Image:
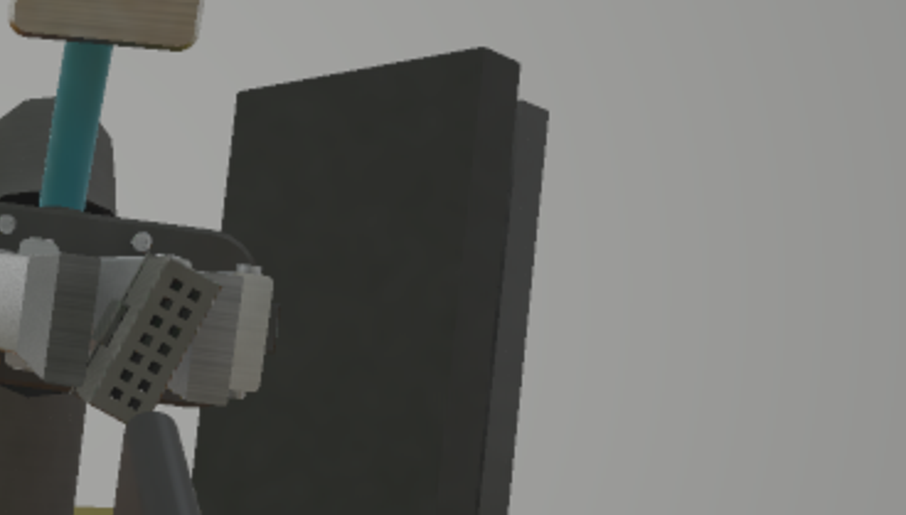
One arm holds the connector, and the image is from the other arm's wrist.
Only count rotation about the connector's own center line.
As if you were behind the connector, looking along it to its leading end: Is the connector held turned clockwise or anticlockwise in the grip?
Anticlockwise
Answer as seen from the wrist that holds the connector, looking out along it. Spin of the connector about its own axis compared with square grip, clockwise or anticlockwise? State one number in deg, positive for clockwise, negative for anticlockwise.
-21
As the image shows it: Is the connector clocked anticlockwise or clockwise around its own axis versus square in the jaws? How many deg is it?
21° clockwise
